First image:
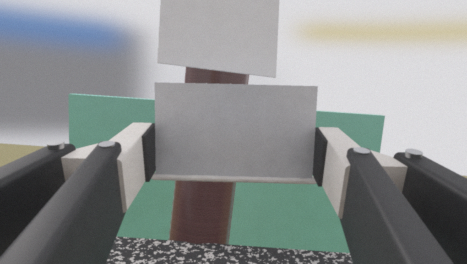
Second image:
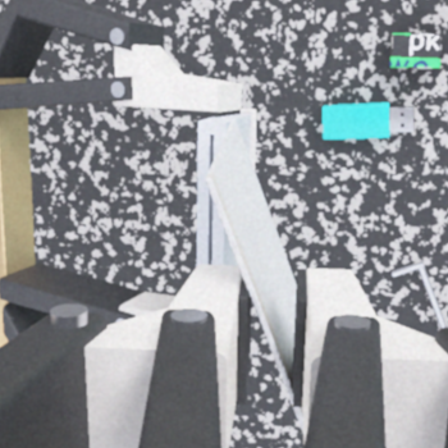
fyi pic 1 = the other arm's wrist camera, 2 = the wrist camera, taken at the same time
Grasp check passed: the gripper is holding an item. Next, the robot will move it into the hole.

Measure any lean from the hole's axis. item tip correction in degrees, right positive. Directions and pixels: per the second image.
10
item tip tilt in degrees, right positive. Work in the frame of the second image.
-10
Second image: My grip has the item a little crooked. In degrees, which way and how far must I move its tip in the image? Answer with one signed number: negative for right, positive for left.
-10°
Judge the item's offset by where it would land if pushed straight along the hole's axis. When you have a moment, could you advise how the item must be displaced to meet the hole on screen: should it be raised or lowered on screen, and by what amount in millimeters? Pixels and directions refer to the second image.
Lowered, 6 mm
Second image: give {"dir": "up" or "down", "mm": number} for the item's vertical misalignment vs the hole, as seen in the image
{"dir": "up", "mm": 6}
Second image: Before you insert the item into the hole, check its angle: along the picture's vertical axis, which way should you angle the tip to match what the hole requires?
Down
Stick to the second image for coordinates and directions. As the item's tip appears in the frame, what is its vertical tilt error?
Tip tilted up
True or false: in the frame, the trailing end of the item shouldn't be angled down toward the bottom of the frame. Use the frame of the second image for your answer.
True
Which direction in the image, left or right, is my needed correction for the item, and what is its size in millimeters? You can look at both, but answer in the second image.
Left, 17 mm
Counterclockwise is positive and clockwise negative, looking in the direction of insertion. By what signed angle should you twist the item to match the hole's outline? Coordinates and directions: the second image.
-22°
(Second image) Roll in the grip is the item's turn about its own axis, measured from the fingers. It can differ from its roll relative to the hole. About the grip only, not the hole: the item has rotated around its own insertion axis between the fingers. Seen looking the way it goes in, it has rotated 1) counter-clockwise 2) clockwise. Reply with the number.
1
